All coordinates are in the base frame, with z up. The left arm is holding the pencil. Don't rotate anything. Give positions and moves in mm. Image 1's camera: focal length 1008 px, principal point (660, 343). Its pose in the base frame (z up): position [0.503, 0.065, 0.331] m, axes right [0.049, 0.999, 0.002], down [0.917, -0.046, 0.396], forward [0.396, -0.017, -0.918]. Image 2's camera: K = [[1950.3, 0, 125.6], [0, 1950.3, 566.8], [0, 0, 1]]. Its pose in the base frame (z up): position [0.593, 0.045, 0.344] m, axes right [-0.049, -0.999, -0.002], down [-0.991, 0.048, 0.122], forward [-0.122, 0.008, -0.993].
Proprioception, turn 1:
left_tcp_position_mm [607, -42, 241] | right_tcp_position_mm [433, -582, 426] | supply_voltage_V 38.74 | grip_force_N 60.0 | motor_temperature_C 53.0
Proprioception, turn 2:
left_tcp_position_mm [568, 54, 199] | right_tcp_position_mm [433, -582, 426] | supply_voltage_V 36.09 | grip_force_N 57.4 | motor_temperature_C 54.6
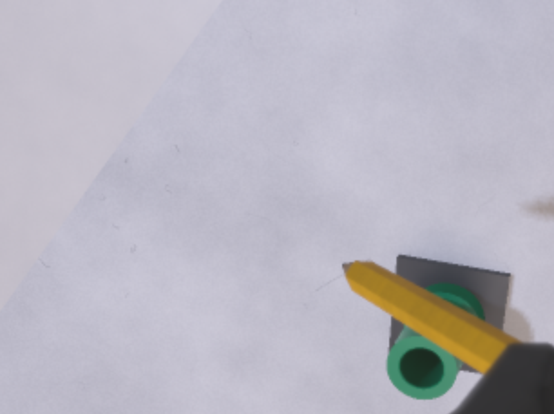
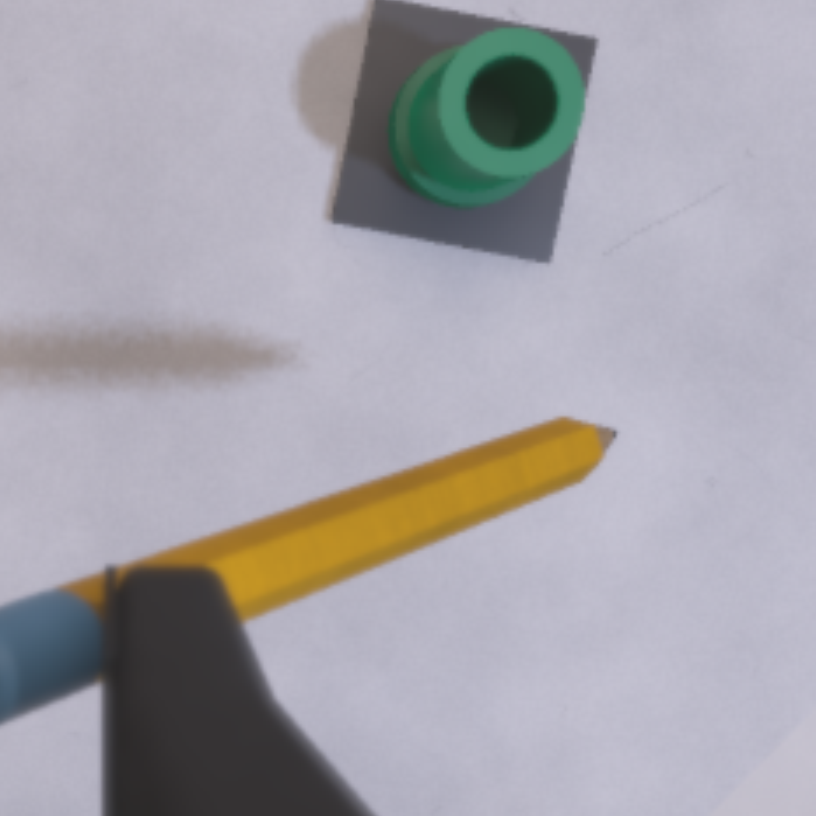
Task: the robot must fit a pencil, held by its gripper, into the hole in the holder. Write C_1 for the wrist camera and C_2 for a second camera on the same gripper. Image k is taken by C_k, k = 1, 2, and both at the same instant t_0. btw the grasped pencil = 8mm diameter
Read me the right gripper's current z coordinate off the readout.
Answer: 426

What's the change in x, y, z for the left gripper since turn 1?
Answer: [-39, 96, -42]

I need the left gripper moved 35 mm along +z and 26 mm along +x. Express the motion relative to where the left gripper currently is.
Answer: [26, 0, 35]
